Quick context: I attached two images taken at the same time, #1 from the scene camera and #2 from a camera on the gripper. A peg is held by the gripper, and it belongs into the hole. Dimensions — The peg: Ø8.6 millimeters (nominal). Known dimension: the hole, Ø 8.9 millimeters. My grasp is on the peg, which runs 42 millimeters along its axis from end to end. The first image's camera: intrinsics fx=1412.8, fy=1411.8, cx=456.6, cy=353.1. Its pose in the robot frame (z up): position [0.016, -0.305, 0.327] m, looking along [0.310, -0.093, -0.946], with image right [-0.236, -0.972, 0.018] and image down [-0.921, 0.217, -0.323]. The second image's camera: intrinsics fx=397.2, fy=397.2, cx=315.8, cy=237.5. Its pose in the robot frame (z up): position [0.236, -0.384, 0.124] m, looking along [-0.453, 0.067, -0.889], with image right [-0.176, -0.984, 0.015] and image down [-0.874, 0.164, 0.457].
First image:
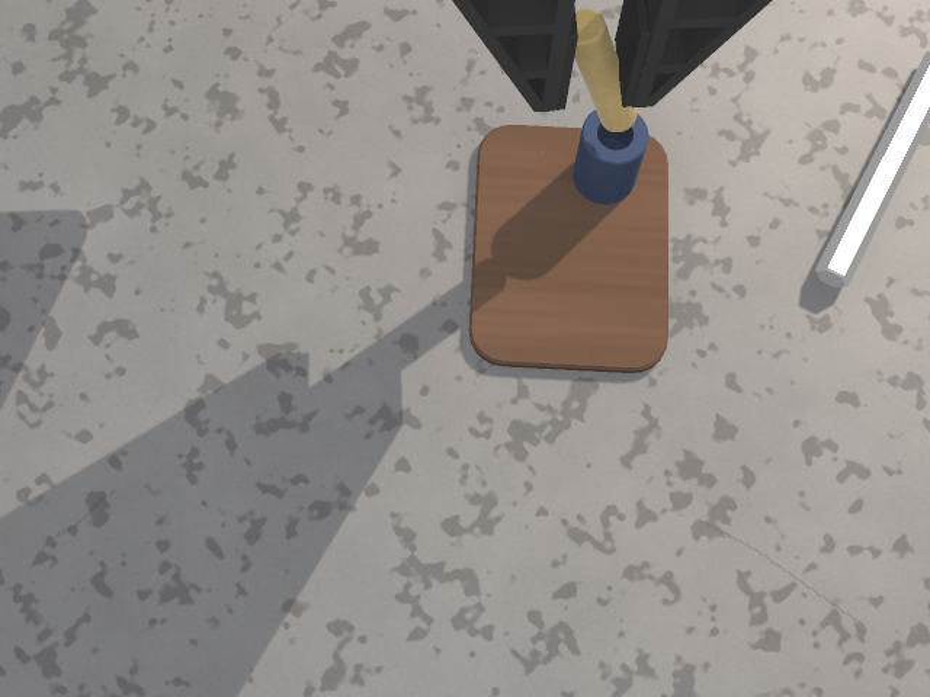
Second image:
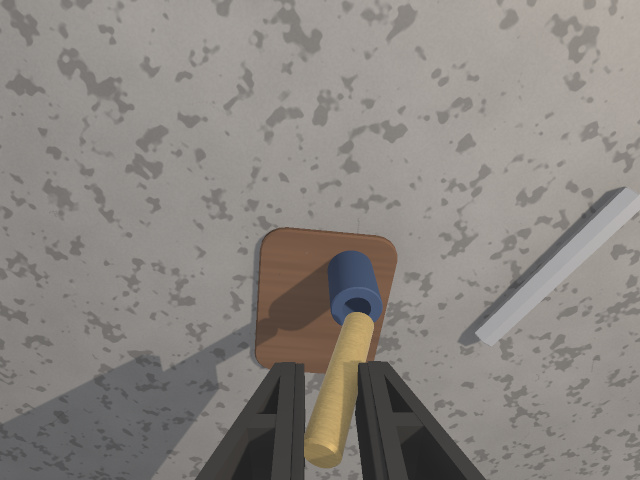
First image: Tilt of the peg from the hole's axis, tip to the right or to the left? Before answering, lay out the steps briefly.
Tip at (619, 116)
30 mm back along its center line: (595, 54)
If it were straight, that would be at (636, 49)
The difference has a component of 38.7 px to the left
At about 4.67 px/mm, that's 38.7 / 4.67 = 8.3 mm
Its tail end leans asin(8.3 / 30) = 16° that way, so its tip points to the right
=> Right
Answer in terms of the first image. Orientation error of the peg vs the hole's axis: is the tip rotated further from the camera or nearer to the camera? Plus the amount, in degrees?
Further, 6 degrees
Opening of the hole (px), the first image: (615, 133)
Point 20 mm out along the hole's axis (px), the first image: (626, 91)
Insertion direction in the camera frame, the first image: [-0.02, 0.32, 0.95]
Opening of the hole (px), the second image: (356, 309)
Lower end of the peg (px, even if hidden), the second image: (359, 322)
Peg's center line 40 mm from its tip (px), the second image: (323, 445)
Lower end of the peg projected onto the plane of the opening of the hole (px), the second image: (357, 307)
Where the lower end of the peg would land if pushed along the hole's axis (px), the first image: (615, 131)
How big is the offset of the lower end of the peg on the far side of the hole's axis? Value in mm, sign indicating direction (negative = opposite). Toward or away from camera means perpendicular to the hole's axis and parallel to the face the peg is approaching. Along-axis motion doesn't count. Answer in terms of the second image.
-0.6
